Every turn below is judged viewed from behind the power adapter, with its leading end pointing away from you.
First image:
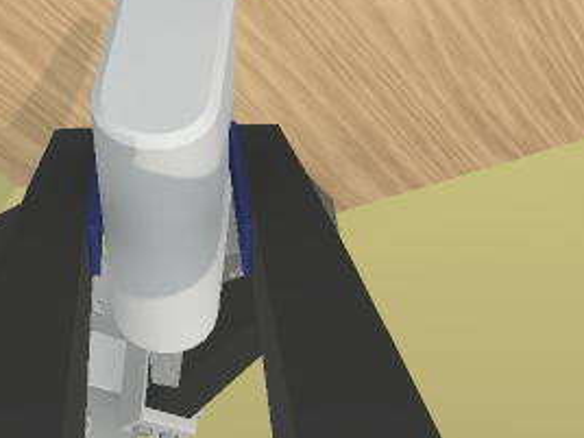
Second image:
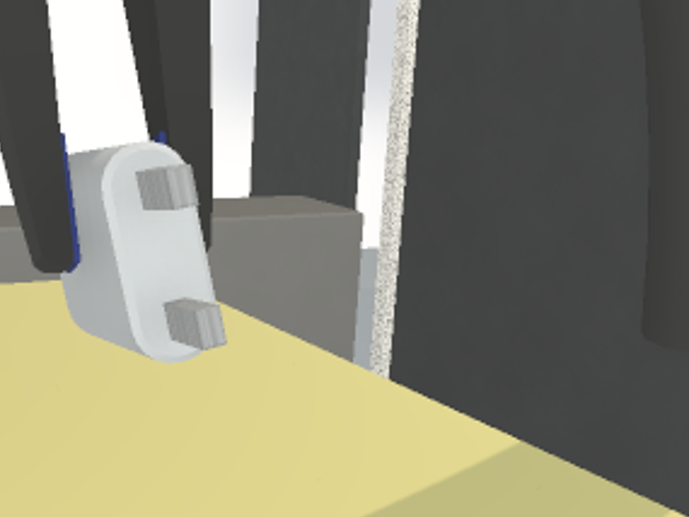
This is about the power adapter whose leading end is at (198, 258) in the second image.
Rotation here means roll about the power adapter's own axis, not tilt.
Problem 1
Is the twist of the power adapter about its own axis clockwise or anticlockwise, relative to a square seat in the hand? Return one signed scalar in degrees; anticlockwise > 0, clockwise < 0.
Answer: -10
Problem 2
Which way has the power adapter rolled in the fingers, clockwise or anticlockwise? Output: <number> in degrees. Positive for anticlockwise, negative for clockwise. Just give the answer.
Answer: -10
